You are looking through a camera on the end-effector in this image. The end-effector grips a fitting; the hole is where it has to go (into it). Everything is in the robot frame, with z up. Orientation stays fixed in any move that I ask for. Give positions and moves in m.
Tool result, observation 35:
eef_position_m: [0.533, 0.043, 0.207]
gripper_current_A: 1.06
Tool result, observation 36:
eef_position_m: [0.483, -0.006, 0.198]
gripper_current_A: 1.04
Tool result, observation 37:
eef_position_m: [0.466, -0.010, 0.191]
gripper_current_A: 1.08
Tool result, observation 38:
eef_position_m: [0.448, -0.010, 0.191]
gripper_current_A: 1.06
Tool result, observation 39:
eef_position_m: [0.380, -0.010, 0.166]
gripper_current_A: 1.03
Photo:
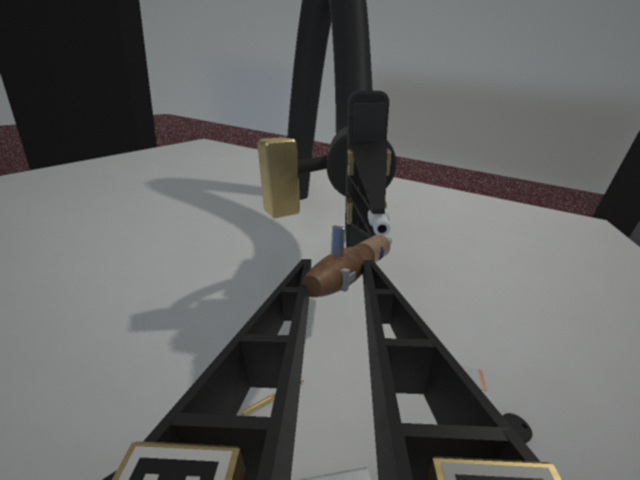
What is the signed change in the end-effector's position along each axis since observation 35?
[-0.153, -0.053, -0.041]

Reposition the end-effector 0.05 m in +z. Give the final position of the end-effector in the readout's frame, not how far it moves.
[0.380, -0.010, 0.216]
